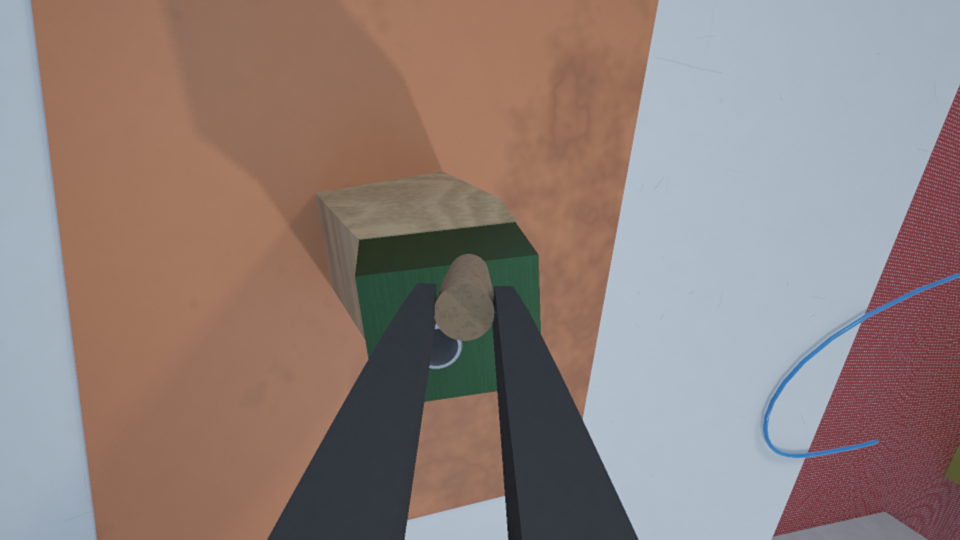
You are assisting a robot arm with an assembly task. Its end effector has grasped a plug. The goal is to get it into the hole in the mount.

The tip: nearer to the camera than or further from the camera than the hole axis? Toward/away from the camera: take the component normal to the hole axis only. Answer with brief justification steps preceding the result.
Tip at [468, 272], hole at [437, 347]
Gap along the axis ≈ 18.1 mm
Pushed straight in, it lands at [460, 248]
Its miss has a component of 90.2 px nearer to the camera
Scale that way ≈ 3.09 px/mm
Offset = 90.2 / 3.09 = 29.2 mm
=> nearer
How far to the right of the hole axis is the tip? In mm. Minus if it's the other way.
13.4
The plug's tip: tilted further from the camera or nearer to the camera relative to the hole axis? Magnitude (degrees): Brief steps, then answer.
Tip at [468, 272]
20 mm back along its center line: [465, 299]
If it were straight, that would be at [481, 306]
The difference has a component of 9.8 px nearer to the camera
At about 4.04 px/mm, that's 9.8 / 4.04 = 2.4 mm
Its back end leans asin(2.4 / 20) = 7° that way, so its tip points further from the camera
=> further, 7 deg
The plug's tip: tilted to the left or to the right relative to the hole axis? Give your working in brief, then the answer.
Tip at [468, 272]
20 mm back along its center line: [465, 299]
If it were straight, that would be at [481, 306]
The difference has a component of 13.4 px to the left
At about 4.5 px/mm, that's 13.4 / 4.5 = 3.0 mm
Its back end leans asin(3.0 / 20) = 9° that way, so its tip points to the right
=> right
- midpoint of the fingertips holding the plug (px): [464, 303]
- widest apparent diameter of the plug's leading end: 39 px
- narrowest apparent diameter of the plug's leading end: 37 px
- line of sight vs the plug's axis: 17 deg
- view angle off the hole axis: 30 deg
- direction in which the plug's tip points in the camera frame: [0.02, -0.29, 0.96]
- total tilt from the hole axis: 11 deg
